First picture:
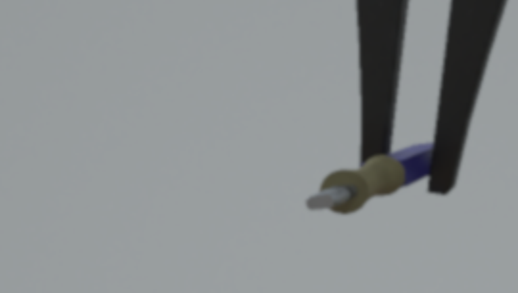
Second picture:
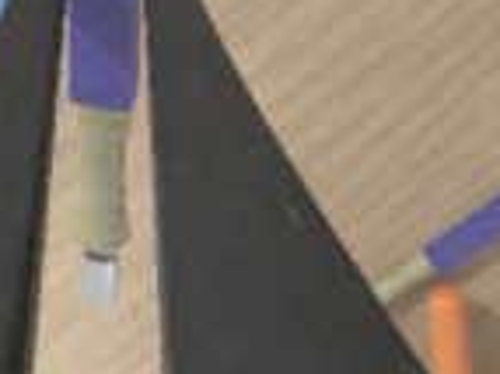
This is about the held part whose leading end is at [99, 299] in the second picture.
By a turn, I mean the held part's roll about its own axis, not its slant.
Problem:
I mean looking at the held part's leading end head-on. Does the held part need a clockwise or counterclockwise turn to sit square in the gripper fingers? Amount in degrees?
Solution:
clockwise, 15.3°
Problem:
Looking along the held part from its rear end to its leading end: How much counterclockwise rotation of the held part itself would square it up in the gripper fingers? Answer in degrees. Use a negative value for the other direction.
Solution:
15.3
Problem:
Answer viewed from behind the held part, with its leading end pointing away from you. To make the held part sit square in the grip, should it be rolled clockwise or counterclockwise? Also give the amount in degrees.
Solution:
counterclockwise, 15.3°
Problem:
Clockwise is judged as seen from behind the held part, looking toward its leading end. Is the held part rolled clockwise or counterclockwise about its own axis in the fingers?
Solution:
clockwise
